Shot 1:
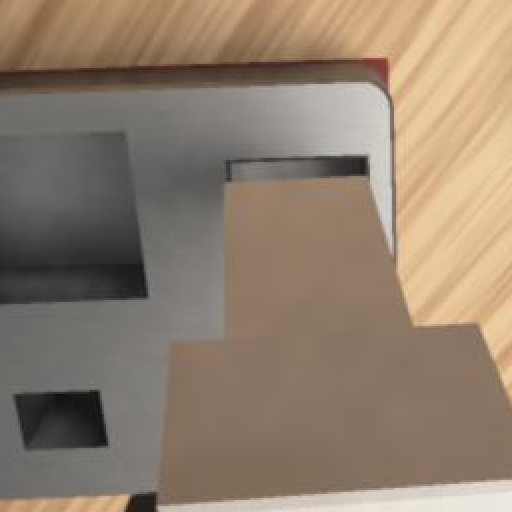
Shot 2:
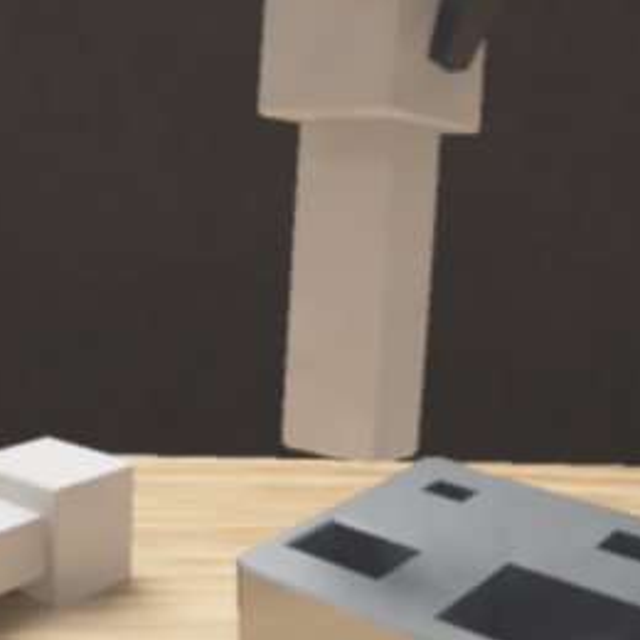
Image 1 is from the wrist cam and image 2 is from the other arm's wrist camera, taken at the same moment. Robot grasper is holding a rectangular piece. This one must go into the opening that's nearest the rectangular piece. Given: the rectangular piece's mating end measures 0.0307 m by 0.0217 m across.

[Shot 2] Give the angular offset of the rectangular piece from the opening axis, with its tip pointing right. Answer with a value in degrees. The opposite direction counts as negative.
-2.5
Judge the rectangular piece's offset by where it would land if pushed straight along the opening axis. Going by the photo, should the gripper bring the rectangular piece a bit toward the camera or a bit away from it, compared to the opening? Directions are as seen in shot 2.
A bit away from the camera, 3 mm.
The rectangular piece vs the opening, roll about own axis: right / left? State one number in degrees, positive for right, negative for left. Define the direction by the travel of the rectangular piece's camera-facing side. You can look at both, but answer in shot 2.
-0.3
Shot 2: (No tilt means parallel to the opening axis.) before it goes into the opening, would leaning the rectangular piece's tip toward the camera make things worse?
yes
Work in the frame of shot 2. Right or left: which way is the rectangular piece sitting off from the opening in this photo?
left
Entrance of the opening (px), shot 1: x=300, y=211
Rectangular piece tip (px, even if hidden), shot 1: x=298, y=225
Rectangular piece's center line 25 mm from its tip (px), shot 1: x=305, y=273
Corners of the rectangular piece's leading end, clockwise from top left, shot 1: x=230, y=186, x=361, y=179, x=363, y=263, x=238, y=270
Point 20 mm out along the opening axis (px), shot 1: x=299, y=230
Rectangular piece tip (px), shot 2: x=349, y=450
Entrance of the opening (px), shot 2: x=354, y=546
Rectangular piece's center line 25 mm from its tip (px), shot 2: x=355, y=362
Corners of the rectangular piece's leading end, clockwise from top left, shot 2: x=288, y=446, x=330, y=438, x=410, y=455, x=370, y=464
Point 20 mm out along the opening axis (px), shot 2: x=356, y=484
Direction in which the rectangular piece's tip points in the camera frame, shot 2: [-0.06, 0.97, 0.22]
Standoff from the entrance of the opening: 31 mm
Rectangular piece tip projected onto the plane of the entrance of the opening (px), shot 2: x=346, y=550
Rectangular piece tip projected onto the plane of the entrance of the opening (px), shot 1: x=301, y=196
